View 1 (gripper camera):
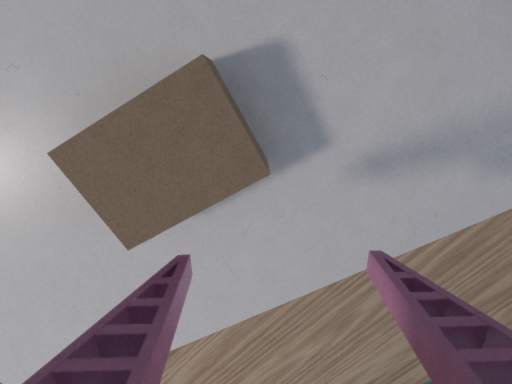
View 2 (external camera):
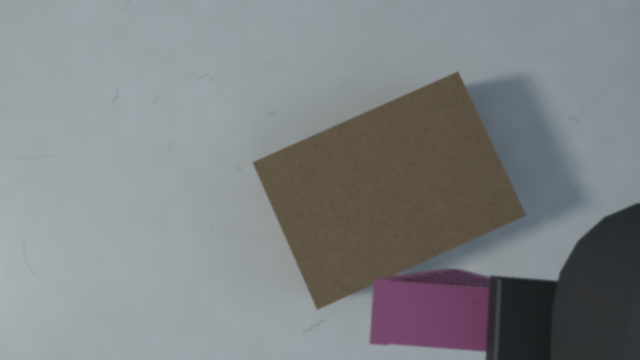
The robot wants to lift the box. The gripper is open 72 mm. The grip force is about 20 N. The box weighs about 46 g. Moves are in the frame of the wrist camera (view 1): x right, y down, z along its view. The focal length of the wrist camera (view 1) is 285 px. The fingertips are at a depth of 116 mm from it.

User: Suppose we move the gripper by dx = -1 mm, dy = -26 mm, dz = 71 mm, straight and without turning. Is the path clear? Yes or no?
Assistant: No

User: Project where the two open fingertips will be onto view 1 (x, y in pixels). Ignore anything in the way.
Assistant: [214, 197] and [323, 195]

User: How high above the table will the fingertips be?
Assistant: -4 mm
